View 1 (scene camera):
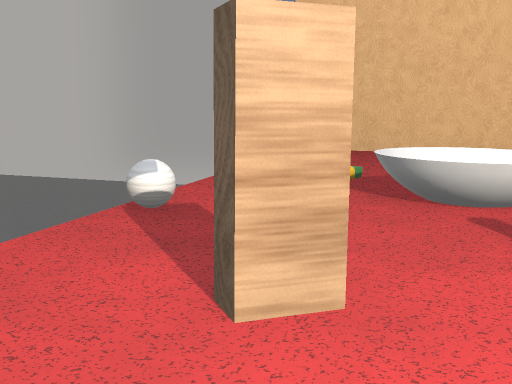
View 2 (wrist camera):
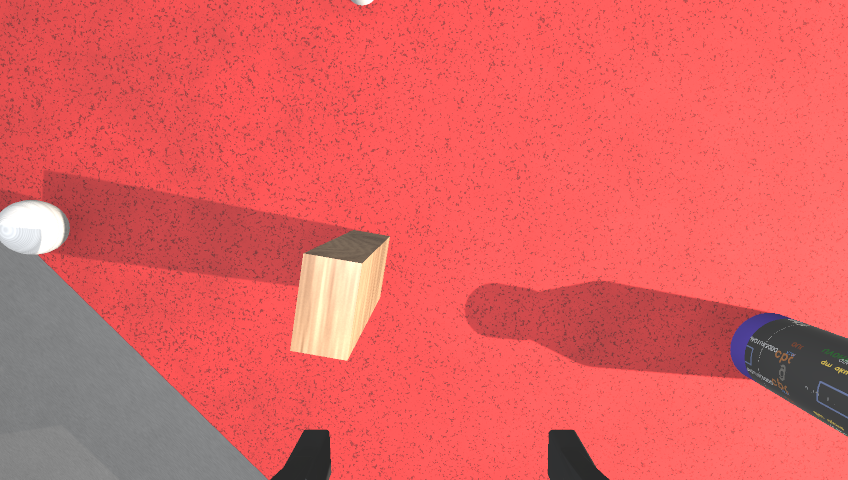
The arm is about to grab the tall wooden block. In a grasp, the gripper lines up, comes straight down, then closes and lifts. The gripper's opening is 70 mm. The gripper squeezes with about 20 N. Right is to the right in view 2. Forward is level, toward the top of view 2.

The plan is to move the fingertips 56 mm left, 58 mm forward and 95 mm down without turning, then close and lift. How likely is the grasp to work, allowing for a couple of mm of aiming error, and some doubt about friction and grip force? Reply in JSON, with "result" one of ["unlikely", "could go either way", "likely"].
{"result": "likely"}

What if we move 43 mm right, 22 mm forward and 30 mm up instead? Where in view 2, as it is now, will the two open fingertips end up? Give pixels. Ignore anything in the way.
[474, 447] and [768, 448]

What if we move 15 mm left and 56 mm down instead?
[328, 376] and [480, 375]

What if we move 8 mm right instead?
[355, 452] and [573, 453]

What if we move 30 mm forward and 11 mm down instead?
[336, 350] and [542, 349]

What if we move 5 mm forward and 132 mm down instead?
[382, 315] and [492, 315]
